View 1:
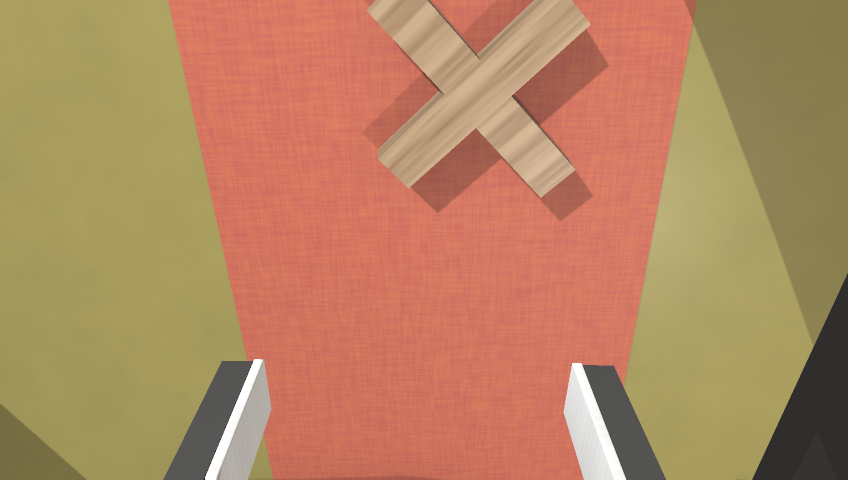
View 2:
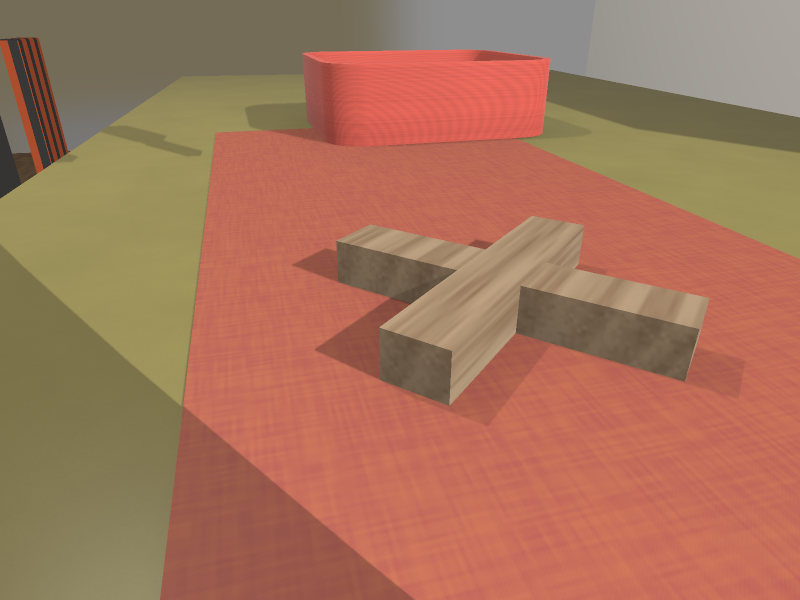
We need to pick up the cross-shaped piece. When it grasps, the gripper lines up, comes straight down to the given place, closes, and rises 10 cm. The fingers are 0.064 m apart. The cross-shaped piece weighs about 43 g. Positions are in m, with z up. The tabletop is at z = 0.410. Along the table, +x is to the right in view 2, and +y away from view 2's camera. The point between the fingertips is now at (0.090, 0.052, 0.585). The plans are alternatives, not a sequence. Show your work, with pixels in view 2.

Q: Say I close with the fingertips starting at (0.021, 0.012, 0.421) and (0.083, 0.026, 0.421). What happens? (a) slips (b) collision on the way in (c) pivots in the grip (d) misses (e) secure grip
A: Open fingertips: (343, 294) and (533, 275)
Their height above the table: 0.011 m
Way in: a finger hits the cross-shaped piece at (544, 264).
Answer: b

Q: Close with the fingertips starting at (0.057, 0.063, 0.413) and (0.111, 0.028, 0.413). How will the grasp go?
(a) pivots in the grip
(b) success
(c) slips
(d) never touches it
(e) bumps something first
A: Open fingertips: (446, 255) and (610, 293)
Their height above the table: 0.003 m
Way in: clear.
The fingers overlap it by 0.013 m from their tips.
Width at the pads: 0.020 m
Once gripped, the pads press on it head-on.
Weight: about 43 g
Center of mass: (499, 289), 0.028 m horizontally from the middle of where it's gripped
The pads can hold that.
Answer: b

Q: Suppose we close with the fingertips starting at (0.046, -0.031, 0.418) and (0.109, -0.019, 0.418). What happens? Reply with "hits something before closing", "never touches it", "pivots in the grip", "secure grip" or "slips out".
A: Open fingertips: (430, 381) and (667, 355)
Their height above the table: 0.008 m
Way in: a finger hits the cross-shaped piece at (660, 317).
Answer: hits something before closing

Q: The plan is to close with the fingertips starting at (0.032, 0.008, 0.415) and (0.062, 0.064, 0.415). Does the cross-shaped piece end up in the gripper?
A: Open fingertips: (379, 315) and (460, 248)
Their height above the table: 0.005 m
Way in: clear.
The fingers overlap it by 0.011 m from their tips.
Width at the pads: 0.022 m
Once gripped, the pads press on it head-on.
Weight: about 43 g
Center of mass: (499, 289), 0.028 m horizontally from the middle of where it's gripped
The pads can hold that.
Answer: Yes.

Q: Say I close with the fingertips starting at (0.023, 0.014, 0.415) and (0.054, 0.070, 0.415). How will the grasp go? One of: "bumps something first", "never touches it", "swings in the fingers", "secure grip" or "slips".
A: Open fingertips: (349, 307) and (437, 244)
Their height above the table: 0.005 m
Way in: clear.
The fingers overlap it by 0.011 m from their tips.
Width at the pads: 0.021 m
Once gripped, the pads press on it head-on.
Weight: about 43 g
Center of mass: (499, 289), 0.039 m horizontally from the middle of where it's gripped
The pads can hold that.
Answer: secure grip
